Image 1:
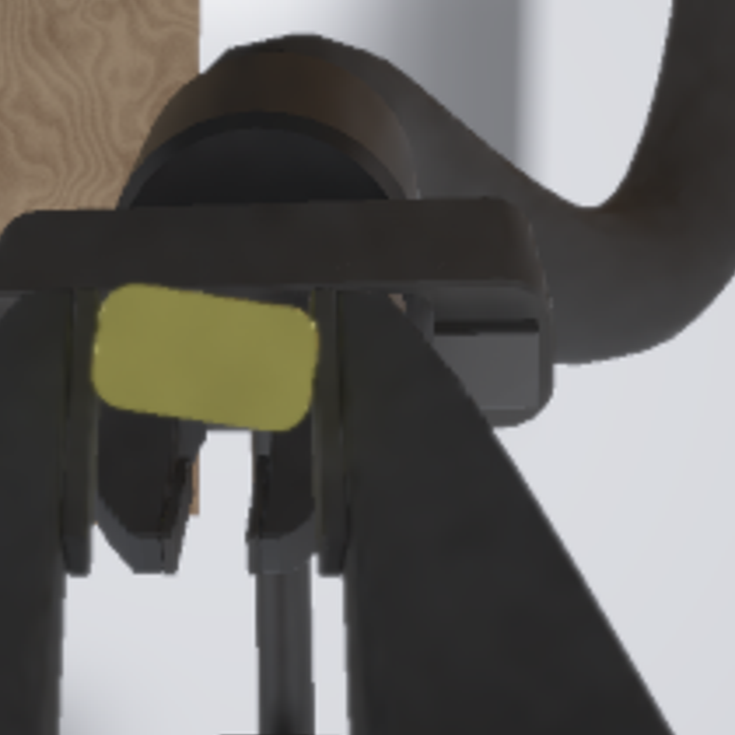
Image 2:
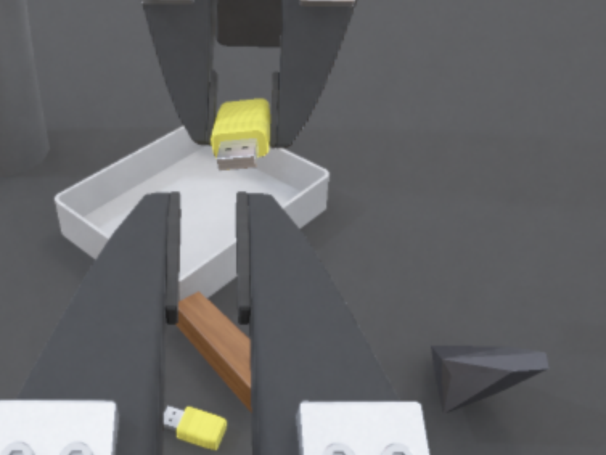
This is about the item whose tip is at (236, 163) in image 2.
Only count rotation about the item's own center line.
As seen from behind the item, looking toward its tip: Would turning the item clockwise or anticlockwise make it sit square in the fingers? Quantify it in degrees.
anticlockwise, 9°

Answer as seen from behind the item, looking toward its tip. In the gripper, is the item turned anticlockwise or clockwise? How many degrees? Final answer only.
clockwise, 9°

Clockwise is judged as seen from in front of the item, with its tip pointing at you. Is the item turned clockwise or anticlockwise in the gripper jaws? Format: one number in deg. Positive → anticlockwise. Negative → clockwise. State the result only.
+9
